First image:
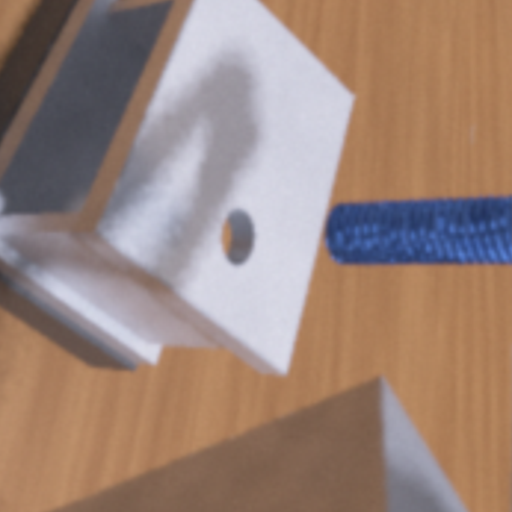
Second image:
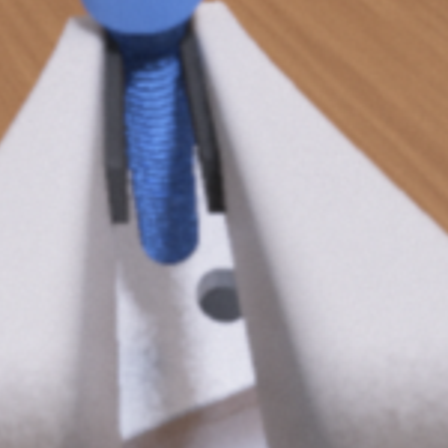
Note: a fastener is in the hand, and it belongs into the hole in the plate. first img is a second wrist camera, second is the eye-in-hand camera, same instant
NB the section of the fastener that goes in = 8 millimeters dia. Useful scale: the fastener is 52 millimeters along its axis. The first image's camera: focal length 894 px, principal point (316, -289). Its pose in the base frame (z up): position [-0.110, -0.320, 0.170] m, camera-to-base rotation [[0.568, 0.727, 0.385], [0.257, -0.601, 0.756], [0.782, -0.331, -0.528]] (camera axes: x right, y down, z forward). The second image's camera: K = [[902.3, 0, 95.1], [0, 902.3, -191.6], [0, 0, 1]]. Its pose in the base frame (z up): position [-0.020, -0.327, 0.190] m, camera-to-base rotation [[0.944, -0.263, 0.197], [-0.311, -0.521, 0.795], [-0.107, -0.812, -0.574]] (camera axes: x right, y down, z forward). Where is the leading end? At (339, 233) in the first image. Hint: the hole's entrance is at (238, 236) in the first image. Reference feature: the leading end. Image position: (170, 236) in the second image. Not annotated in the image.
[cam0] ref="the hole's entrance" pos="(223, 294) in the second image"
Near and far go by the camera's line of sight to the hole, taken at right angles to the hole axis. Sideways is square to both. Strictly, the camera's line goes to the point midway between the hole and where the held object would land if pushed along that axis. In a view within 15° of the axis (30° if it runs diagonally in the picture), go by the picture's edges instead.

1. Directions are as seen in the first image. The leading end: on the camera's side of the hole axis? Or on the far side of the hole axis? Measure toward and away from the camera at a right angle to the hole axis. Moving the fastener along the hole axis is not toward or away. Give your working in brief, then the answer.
The first image: leading end at (339, 233), hole at (238, 236)
The second image: leading end at (170, 236), hole at (223, 294)
Let g be the gap along the axis, d the offset away from the first image's camera, and s the offset downward in the first image
s ≈ -0.1 mm
In the first image it looks 14.5 mm out along the axis: 0.73 g + 0.68 d = 14.5
In the second image it looks -6.3 mm across the axis (right is positive): 0.67 d + 0.75 s = -6.3
Solving: g = 28.5 mm, d = -9.3 mm
Answer: Camera's side
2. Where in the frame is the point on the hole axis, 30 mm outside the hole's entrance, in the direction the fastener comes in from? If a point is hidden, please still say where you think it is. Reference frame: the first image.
(384, 233)
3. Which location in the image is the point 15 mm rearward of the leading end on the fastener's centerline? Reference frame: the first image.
(427, 231)
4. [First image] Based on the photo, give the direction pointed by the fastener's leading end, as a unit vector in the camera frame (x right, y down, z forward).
[-0.78, 0.33, 0.53]
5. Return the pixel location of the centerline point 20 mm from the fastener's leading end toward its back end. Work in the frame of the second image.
(159, 142)
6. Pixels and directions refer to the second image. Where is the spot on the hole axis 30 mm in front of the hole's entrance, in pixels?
(217, 179)
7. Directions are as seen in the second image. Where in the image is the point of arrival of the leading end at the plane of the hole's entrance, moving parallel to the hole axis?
(181, 343)
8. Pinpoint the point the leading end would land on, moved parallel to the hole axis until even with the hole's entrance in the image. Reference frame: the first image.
(198, 237)
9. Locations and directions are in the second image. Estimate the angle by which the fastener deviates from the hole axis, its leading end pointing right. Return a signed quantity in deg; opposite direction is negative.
0
